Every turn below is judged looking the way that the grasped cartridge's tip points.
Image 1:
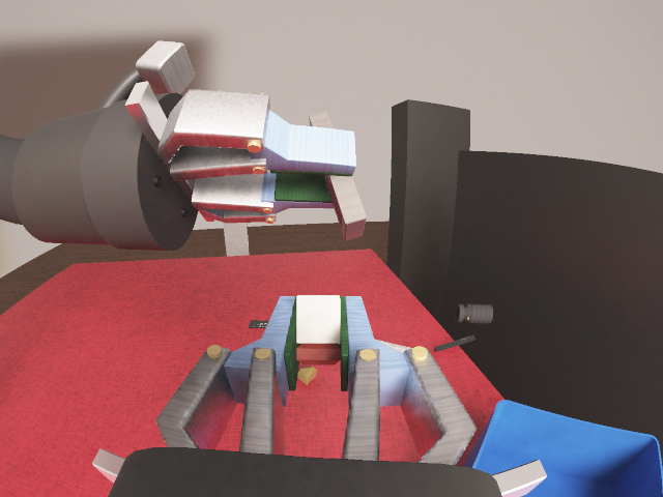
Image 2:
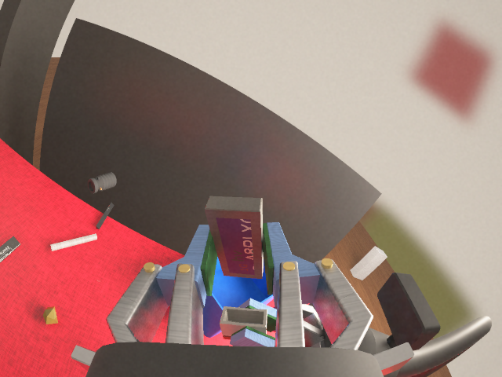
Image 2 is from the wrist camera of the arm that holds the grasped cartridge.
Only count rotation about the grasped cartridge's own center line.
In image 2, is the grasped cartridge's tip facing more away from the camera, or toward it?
Away

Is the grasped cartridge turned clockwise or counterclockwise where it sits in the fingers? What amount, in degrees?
8 degrees clockwise

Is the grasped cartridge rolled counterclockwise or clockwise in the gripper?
Clockwise
